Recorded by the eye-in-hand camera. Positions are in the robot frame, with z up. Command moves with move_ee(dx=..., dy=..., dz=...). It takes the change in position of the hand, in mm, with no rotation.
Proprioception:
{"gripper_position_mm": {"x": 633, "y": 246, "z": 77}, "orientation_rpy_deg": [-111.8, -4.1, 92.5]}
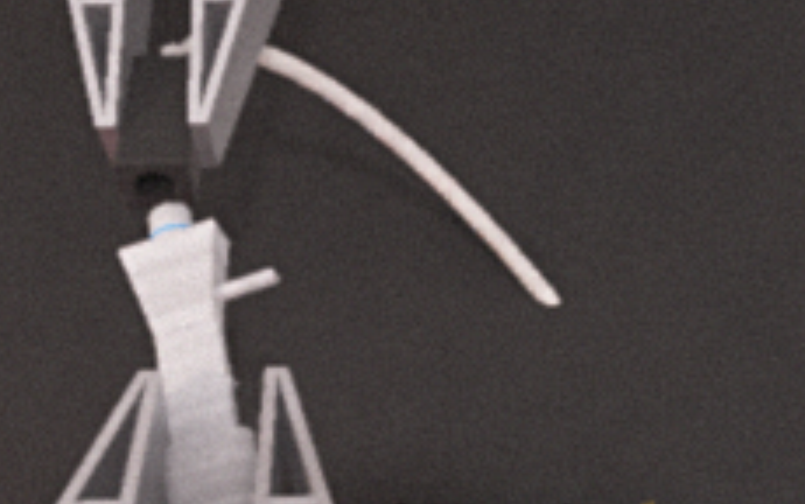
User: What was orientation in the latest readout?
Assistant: [-111.8, -4.1, 92.5]
